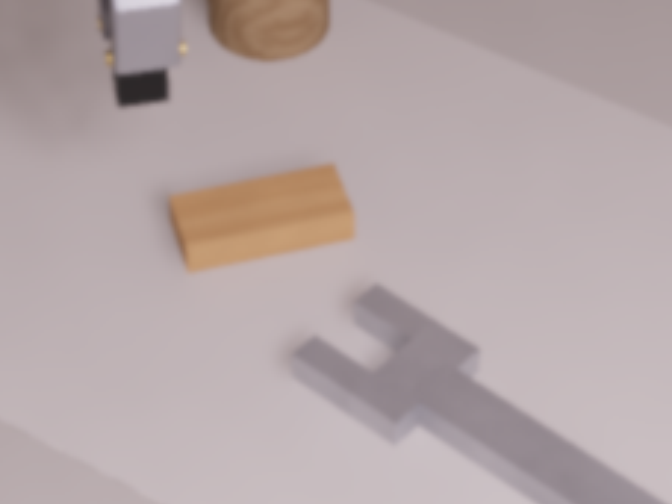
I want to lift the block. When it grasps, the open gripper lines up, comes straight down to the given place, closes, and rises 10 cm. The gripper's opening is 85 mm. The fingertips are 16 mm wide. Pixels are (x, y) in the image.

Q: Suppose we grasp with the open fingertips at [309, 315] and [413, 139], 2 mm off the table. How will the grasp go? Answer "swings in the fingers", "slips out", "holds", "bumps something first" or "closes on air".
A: slips out
